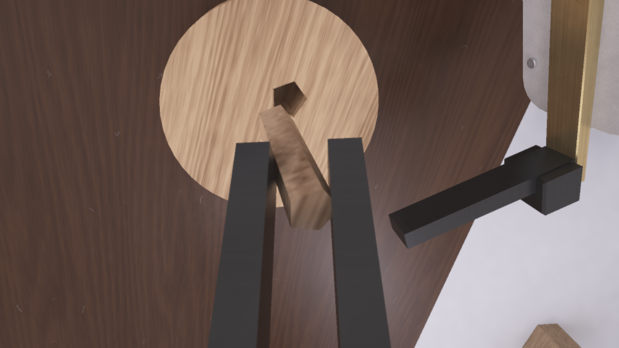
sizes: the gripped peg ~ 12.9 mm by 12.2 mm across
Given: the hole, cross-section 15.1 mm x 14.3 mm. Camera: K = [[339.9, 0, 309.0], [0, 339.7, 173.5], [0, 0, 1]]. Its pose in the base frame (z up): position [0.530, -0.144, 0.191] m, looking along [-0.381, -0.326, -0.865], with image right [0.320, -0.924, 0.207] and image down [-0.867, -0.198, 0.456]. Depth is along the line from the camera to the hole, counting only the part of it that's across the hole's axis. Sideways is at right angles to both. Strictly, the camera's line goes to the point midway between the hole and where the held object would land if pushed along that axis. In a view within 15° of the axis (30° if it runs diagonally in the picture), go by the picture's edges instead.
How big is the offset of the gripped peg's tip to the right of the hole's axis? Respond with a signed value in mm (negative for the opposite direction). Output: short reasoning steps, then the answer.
Tip at [274, 122], hole at [289, 99]
Gap along the axis ≈ 25.7 mm
Pushed straight in, it lands at [267, 102]
Its miss has a component of 20.5 px to the left
Scale that way ≈ 2.37 px/mm
Offset = 20.5 / 2.37 = 8.6 mm
Final answer: -8.6

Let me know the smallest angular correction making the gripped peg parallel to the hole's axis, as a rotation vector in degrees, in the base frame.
[-5, 5, 0]

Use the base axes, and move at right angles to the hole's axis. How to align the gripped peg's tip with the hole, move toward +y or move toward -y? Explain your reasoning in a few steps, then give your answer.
Move to the right ≈ 8.6 mm, along [0.66, -0.75, 0.00]
Move away from the viewer ≈ 3.0 mm, along [-0.75, -0.66, 0.00]
y: 8.6 × -0.75 + 3.0 × -0.66 = -8.4 mm
Final answer: -y

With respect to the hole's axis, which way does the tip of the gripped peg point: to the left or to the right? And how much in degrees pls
1 degree left

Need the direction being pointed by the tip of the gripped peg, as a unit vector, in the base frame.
[0.09, 0.09, -0.99]

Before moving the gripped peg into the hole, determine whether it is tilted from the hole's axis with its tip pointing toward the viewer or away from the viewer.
Toward

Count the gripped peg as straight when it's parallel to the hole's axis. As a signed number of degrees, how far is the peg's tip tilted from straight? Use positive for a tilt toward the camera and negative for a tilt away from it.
+8°

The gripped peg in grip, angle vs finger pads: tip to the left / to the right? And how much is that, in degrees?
15 degrees left

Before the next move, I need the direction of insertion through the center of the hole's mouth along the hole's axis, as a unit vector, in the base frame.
[0.00, 0.00, -1.00]

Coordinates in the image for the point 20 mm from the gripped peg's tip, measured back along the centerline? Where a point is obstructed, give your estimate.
[286, 150]

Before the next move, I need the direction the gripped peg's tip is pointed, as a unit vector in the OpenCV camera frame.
[-0.26, -0.55, 0.79]

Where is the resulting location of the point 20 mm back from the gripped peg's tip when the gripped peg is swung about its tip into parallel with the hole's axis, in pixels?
[282, 143]
